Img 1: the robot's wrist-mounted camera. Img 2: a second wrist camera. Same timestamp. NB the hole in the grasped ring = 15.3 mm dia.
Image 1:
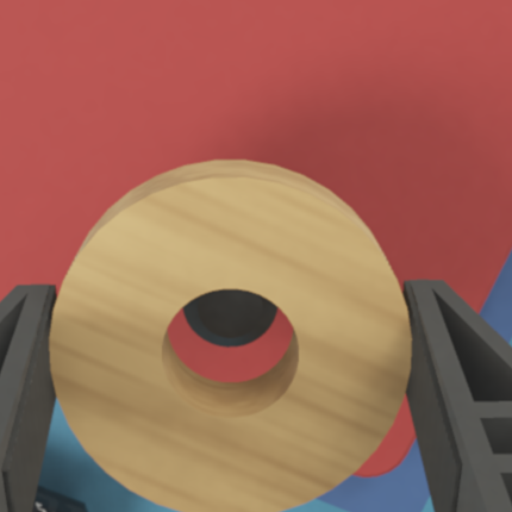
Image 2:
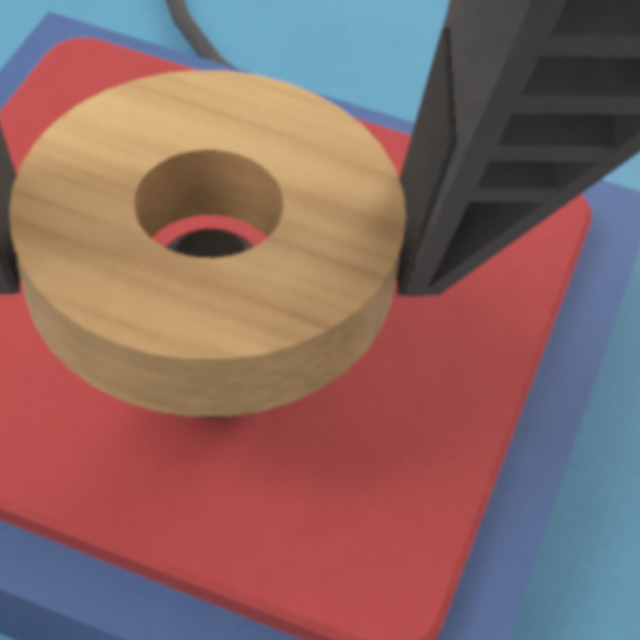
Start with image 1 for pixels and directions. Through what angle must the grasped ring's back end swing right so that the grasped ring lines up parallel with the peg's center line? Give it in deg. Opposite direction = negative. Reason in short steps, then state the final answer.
Leading end at (230, 323)
10 mm back along its center line: (230, 355)
If it were straight, that would be at (230, 355)
The difference has a component of 0.2 px right
At about 9.03 px/mm, that's 0.2 / 9.03 = 0.0 mm
Its back end leans asin(0.0 / 10) = 0° that way
Answer: 0
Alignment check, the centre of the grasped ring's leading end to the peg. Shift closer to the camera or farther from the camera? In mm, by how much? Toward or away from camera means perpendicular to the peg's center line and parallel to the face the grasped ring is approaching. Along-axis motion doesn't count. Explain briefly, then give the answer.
Image 1: leading end at (230, 323), peg at (230, 307)
Image 2: leading end at (210, 266), peg at (210, 254)
Let g be the gap along the axis, d the offset away from image 1's camera, and s the offset to the right in image 1
s ≈ 0.0 mm
In image 1 it looks 1.9 mm out along the axis: 0.34 g + 0.94 d = 1.9
In image 2 it looks -1.3 mm out along the axis: 0.68 g - 0.74 d - 0.02 s = -1.3
Solving: g = 0.2 mm, d = 1.9 mm
Answer: 1.9 mm closer
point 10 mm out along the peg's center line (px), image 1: (230, 338)
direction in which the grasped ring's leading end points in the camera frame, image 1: [0.00, -0.21, 0.98]
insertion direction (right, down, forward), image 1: [0.00, -0.21, 0.98]
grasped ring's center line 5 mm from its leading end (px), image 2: (209, 234)
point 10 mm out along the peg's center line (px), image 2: (208, 187)
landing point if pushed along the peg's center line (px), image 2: (210, 267)
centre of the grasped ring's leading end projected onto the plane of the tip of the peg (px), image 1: (230, 322)
